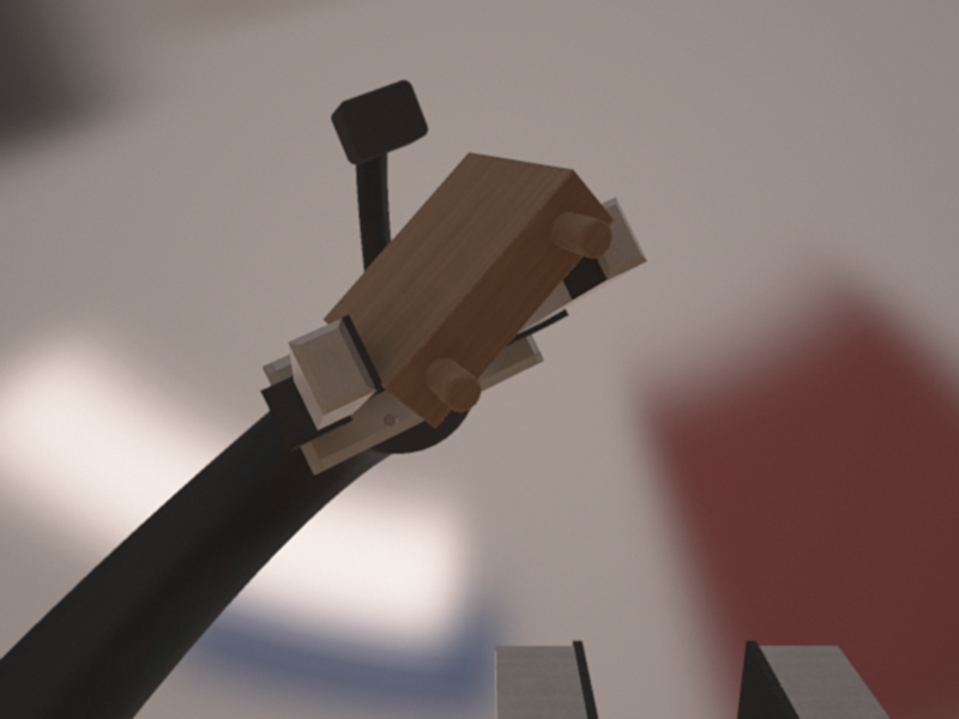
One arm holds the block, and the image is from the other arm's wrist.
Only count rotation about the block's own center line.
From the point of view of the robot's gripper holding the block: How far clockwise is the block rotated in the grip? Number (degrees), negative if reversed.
26

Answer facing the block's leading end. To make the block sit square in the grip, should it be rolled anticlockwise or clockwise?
clockwise
